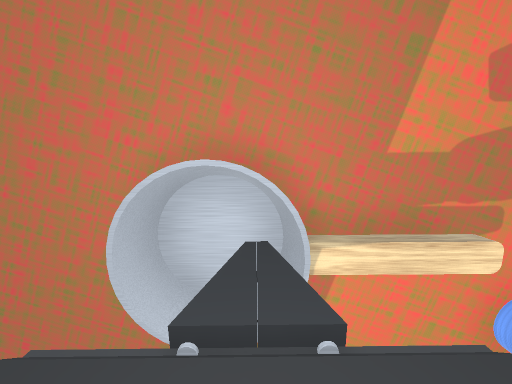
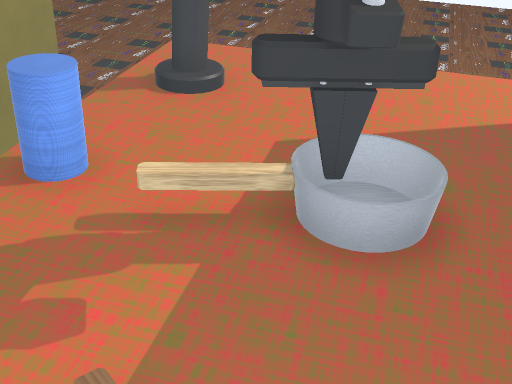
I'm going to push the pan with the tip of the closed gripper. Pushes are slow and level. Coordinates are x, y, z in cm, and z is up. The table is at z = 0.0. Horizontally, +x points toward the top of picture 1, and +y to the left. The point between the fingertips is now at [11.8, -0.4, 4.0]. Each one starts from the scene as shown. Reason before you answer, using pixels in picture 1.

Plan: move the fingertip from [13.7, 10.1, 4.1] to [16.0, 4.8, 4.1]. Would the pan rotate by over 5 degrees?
Center of mass: [230, 244]
Path: [91, 217] to [172, 181]
Looking along the push, its line passes 5.9 cm left of the center of mass.
Pushing on the left turns it clockwise.
Answer: Yes.

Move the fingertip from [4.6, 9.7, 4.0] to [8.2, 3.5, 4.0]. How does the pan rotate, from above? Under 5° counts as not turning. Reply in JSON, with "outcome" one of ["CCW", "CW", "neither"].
Center of mass: [230, 244]
Path: [113, 343] to [199, 295]
Looking along the push, its line passes 1.4 cm right of the center of mass.
Pushing on the right turns it counterclockwise.
Answer: {"outcome": "CCW"}

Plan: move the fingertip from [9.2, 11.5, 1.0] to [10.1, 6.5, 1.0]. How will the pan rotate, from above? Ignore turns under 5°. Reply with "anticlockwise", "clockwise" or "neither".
Center of mass: [230, 244]
Path: [110, 260] to [170, 250]
The line of the push goes through the center of mass.
That leaves almost no lever to turn it.
Answer: neither

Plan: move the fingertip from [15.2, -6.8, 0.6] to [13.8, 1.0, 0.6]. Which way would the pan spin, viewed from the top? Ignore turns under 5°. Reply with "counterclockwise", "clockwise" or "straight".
Center of mass: [230, 244]
Path: [336, 188] to [239, 205]
Looking along the push, its line passes 2.6 cm right of the center of mass.
Pushing on the right turns it counterclockwise.
Answer: counterclockwise

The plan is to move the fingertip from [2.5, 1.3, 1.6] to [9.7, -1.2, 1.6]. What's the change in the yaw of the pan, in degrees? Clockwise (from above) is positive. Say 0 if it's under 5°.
Center of mass: [230, 244]
Path: [235, 340] to [266, 258]
Looking along the push, its line passes 3.1 cm right of the center of mass.
Pushing on the right turns it counterclockwise.
Answer: -17
